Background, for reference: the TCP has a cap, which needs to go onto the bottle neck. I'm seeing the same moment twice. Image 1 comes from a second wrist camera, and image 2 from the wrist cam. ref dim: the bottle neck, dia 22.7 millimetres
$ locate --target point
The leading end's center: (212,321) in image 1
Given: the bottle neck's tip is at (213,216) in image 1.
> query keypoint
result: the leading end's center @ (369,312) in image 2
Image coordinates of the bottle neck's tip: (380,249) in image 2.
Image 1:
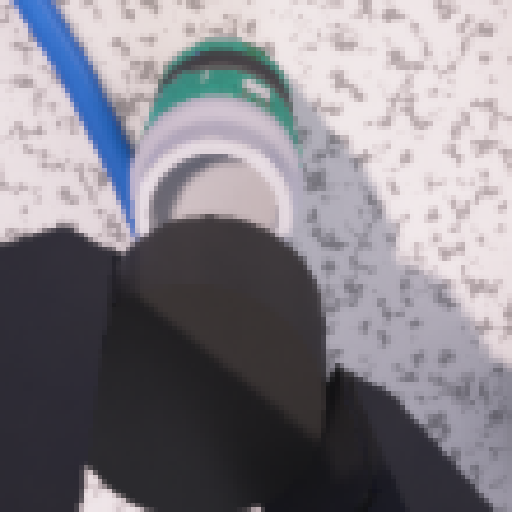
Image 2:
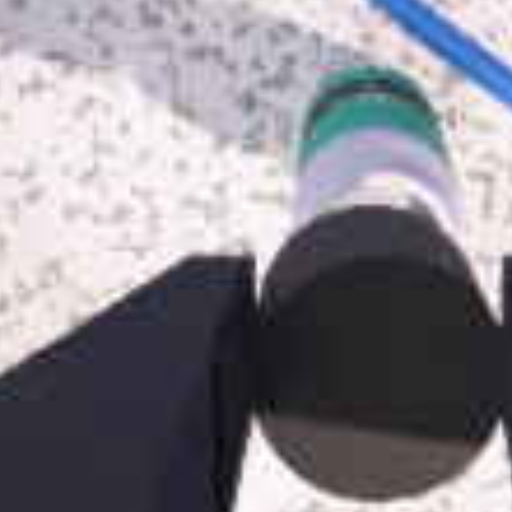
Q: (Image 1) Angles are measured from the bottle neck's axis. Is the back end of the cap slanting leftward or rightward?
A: It slants leftward.

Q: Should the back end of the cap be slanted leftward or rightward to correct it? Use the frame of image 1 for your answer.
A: It should be slanted rightward.

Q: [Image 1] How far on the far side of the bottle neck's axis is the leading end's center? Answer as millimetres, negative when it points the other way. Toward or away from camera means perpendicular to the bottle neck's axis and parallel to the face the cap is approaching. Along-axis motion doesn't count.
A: 3
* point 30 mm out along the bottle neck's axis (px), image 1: (206,289)
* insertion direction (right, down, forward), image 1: [-0.02, -0.27, 0.96]
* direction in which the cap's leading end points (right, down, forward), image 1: [0.04, -0.28, 0.96]
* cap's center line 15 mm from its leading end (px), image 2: (377,356)
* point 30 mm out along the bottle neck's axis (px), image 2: (387,325)
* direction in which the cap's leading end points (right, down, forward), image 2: [-0.13, -0.19, 0.97]
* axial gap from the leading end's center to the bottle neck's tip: 32 mm
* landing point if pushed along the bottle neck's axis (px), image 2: (365,232)
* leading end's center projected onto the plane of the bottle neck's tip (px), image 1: (218,238)
